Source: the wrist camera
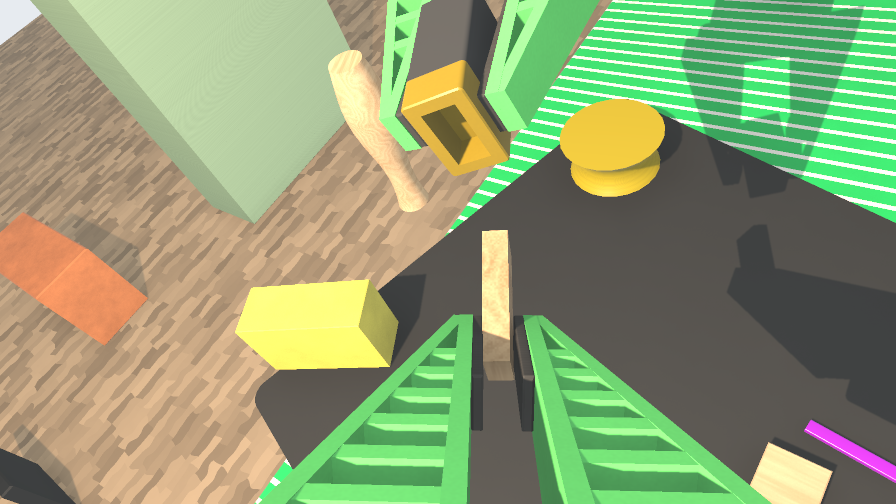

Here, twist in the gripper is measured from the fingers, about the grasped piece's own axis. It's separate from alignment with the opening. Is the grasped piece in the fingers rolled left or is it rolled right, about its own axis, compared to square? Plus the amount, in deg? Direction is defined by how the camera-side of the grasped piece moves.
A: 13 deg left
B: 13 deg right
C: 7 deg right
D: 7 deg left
D
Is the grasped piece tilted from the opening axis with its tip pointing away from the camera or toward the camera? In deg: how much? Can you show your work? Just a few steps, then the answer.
If it were straight, the grasped piece would be seen about 56° from end-on
It's seen about 62° from end-on
Its tail end leans 62 - 56 = 6° away from the camera, so its tip points toward the camera
Answer: toward, 6 deg
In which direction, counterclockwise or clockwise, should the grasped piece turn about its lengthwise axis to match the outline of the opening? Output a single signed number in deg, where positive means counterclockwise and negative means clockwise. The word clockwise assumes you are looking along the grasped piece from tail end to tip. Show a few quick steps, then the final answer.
Across its tip, its midline runs from [485, 245] to [509, 244]
Matched to the opening, that would run from [486, 247] to [508, 242]
So it's rolled about 21° clockwise
Answer: 21
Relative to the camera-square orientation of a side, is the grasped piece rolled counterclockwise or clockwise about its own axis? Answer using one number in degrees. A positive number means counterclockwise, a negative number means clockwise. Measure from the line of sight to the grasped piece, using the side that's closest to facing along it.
5
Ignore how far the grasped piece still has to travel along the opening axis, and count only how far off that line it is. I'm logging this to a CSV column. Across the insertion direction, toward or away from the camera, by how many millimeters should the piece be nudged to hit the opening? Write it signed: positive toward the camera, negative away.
32.4
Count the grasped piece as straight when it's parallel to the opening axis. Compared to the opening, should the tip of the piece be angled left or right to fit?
Right.
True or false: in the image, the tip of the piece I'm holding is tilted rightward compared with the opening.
False
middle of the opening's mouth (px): [457, 136]
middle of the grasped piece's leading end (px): [497, 244]
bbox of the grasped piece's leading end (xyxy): [482, 229, 511, 258]
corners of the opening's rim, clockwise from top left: [420, 116], [454, 104], [491, 155], [459, 165]
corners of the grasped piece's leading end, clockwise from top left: [482, 231], [507, 229], [511, 257], [488, 258]
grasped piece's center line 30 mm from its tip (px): [498, 349]
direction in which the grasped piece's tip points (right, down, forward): [0.03, -0.88, 0.47]
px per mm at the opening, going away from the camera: 3.0
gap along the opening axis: 8.0 mm
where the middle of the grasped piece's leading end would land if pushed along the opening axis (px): [498, 221]
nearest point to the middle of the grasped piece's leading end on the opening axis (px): [453, 161]
